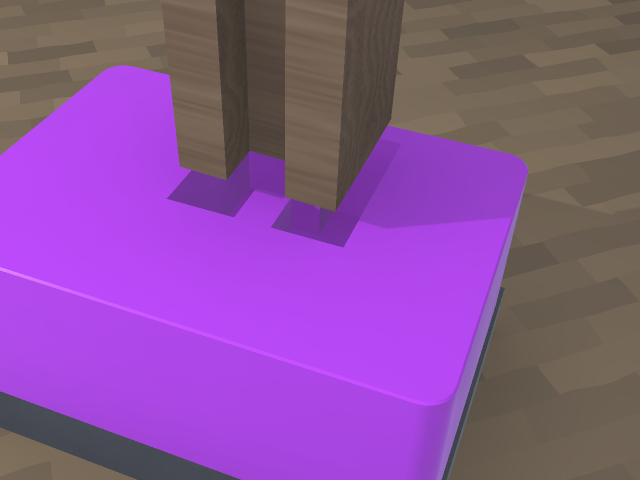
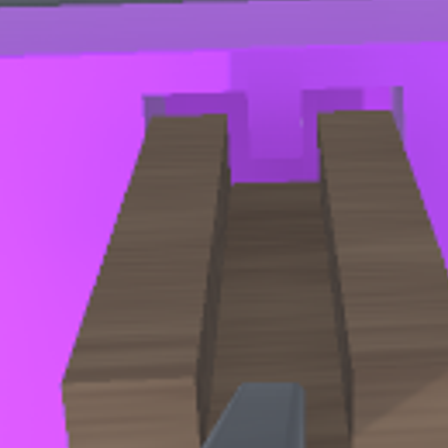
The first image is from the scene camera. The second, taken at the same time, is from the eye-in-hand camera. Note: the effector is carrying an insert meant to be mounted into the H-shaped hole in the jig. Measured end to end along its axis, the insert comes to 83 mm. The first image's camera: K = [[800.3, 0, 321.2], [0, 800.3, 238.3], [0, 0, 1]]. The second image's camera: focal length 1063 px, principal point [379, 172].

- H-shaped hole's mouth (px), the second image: [279, 212]
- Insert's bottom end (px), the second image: [276, 222]
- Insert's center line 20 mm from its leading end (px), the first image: [290, 72]
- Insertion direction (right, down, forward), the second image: [-0.08, -0.32, 0.94]
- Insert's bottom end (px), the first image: [290, 141]
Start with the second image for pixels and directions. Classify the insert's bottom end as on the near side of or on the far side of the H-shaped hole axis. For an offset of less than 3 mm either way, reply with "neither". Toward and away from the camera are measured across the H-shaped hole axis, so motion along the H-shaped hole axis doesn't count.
neither
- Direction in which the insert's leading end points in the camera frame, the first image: [-0.03, 0.73, 0.68]
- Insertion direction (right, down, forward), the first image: [-0.03, 0.76, 0.65]
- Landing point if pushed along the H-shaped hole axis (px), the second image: [276, 206]
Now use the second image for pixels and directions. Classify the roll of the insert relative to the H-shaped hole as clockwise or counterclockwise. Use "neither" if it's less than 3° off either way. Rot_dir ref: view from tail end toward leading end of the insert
neither
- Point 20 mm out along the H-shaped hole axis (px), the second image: [278, 255]
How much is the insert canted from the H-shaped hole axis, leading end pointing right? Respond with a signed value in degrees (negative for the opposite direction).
-1
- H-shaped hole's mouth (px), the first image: [289, 169]
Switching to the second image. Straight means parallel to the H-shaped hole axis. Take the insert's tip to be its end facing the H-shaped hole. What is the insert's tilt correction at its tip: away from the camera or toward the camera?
The tip needs 2° away from the camera.
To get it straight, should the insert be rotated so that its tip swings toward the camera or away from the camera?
Away from the camera
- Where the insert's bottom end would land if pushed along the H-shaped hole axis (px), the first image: [289, 167]
